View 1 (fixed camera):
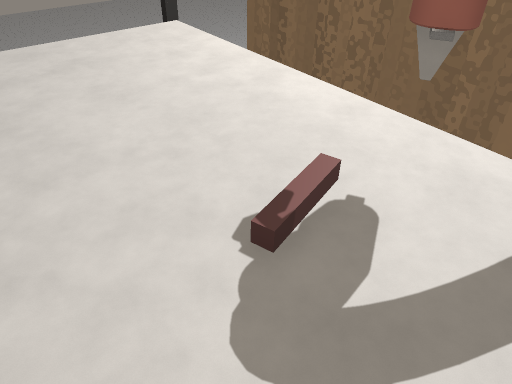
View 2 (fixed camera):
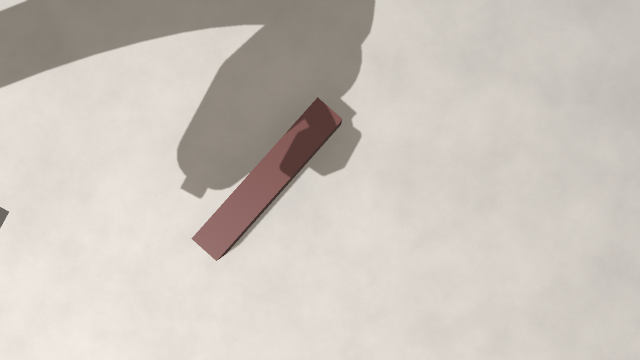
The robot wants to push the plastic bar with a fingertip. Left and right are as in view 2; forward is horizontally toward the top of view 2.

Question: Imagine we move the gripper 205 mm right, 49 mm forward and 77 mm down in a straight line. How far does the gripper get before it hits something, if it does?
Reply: All the way
